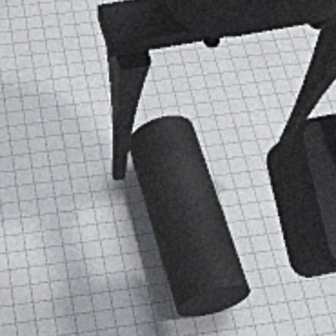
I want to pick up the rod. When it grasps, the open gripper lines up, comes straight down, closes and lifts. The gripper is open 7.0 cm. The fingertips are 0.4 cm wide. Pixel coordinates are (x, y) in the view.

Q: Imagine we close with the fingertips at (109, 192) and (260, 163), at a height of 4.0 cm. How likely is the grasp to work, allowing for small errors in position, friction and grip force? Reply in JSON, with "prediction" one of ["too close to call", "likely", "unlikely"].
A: {"prediction": "unlikely"}
